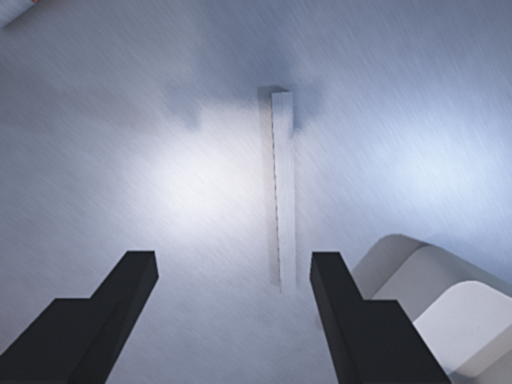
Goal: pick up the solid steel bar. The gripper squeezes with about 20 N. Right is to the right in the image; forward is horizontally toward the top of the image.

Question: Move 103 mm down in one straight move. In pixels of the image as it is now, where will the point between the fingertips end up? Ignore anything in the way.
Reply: (243, 186)

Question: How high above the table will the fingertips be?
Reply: 30 mm

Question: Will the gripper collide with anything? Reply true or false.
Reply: false

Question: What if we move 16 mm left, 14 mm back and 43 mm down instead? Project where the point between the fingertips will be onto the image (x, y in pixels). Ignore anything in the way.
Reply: (215, 238)

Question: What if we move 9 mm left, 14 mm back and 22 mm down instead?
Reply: (221, 257)

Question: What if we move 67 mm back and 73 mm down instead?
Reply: (243, 274)

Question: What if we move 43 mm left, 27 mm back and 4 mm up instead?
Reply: (150, 311)
